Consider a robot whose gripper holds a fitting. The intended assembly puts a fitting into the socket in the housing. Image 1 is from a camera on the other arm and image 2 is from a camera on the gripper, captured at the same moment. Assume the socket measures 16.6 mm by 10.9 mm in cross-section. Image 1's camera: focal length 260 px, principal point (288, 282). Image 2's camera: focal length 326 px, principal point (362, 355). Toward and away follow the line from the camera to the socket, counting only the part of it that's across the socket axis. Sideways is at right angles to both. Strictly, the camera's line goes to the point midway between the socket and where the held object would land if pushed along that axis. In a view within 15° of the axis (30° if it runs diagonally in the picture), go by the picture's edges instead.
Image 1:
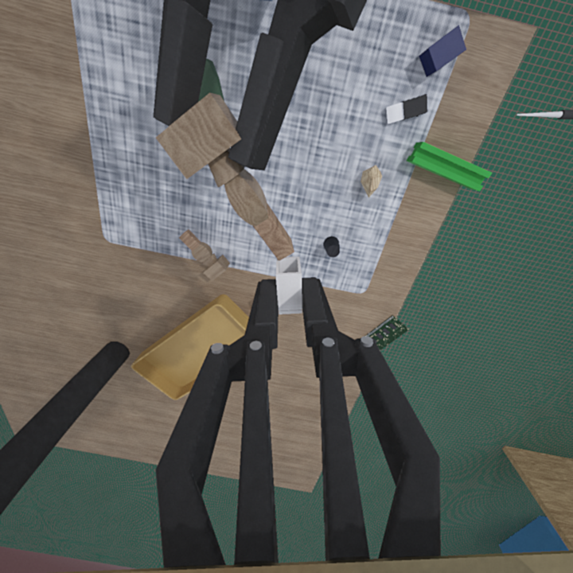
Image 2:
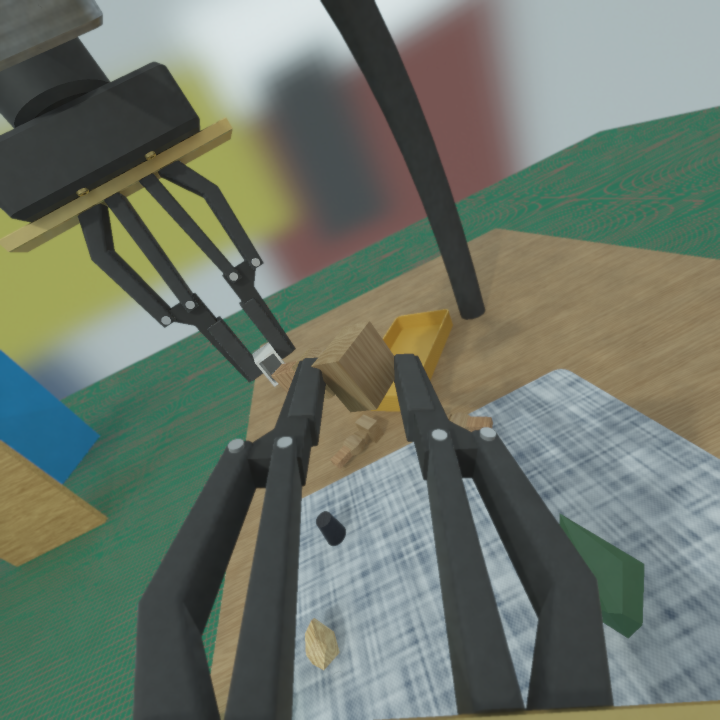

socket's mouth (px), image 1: (288, 265)
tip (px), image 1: (285, 250)
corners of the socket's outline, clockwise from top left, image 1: (278, 258), (297, 257), (298, 272), (278, 273)
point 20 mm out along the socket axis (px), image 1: (286, 231)
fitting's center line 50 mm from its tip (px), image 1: (231, 172)
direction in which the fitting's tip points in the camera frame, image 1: [0.52, 0.68, 0.52]
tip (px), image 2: (284, 379)
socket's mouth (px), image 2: (274, 368)
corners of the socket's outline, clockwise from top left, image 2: (258, 363), (273, 352), (289, 373), (275, 383)
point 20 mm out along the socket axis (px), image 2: (278, 377)
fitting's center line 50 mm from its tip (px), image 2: (335, 370)
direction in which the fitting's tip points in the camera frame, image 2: [-0.68, 0.14, 0.72]
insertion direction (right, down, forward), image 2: [-0.37, -0.21, 0.90]
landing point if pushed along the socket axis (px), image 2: (283, 377)
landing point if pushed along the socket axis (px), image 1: (286, 258)
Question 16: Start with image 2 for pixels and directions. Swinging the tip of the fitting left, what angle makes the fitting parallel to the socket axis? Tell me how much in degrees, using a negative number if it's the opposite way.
-28
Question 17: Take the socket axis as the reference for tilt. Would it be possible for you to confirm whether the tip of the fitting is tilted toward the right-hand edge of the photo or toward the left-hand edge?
It is tilted toward the left-hand edge.
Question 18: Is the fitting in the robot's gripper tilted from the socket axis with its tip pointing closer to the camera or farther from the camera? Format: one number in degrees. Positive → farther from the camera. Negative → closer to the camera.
8
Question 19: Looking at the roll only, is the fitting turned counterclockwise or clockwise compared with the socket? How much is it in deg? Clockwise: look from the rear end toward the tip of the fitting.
counterclockwise, 3 deg
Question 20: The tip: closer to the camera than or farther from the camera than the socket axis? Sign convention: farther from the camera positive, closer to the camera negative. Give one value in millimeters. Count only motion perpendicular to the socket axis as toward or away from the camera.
8
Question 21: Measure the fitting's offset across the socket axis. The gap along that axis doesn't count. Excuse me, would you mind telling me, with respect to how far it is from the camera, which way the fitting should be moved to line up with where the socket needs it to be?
Nearer the camera
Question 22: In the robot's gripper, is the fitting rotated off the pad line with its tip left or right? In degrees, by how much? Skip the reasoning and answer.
left, 43 deg
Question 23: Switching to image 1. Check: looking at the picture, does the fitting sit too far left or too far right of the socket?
Too far left
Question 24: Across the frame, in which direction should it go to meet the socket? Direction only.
right
